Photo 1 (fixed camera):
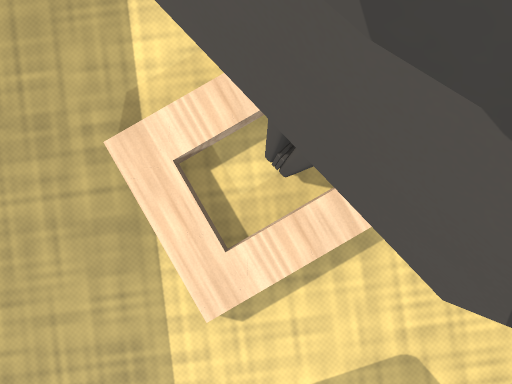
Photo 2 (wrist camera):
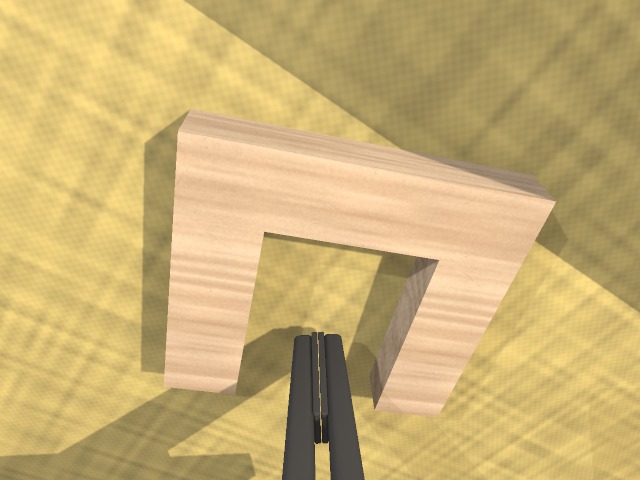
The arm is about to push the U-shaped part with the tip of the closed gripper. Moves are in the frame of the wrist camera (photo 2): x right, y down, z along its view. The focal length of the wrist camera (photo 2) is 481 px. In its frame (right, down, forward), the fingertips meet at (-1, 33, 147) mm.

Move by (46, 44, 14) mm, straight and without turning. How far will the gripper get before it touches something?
About 18 mm
